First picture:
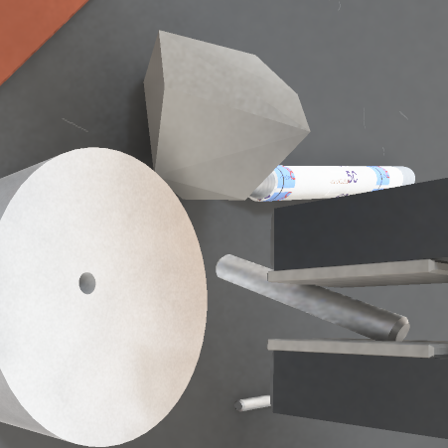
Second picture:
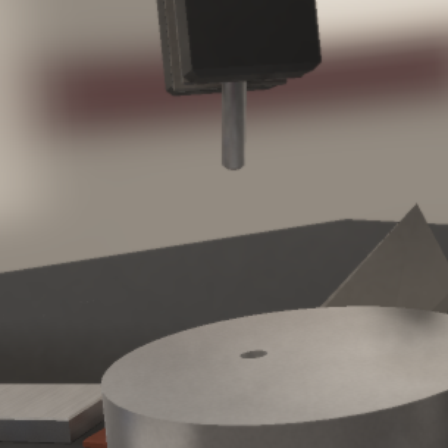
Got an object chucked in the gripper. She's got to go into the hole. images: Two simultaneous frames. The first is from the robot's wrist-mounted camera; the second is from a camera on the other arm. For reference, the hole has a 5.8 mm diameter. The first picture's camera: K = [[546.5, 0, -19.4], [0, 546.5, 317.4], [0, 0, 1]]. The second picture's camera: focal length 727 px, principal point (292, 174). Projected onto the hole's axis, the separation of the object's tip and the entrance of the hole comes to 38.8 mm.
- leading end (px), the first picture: (221, 265)
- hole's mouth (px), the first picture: (87, 283)
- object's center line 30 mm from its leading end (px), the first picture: (382, 326)
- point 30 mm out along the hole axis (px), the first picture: (184, 275)
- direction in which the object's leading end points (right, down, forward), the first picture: [-0.49, -0.39, 0.78]
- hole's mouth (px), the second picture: (253, 354)
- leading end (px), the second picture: (233, 167)
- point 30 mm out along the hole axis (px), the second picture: (239, 209)
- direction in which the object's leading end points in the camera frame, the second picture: [-0.04, 0.92, 0.40]
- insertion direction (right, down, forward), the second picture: [0.10, 0.99, 0.03]
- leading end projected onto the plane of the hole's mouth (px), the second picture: (251, 352)
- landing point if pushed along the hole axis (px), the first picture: (87, 277)
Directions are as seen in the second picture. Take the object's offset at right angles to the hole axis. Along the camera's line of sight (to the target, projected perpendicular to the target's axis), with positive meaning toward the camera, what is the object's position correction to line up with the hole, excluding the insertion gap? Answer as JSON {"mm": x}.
{"mm": 1.4}
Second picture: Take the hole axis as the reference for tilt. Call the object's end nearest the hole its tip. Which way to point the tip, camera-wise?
Toward the camera.
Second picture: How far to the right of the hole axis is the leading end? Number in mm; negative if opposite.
-0.3
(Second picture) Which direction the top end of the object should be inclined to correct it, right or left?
It should be inclined to the left.
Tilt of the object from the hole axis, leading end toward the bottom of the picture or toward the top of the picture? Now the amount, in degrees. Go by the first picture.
up, 23°
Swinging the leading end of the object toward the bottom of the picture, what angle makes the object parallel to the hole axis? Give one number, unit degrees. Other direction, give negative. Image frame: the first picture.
23
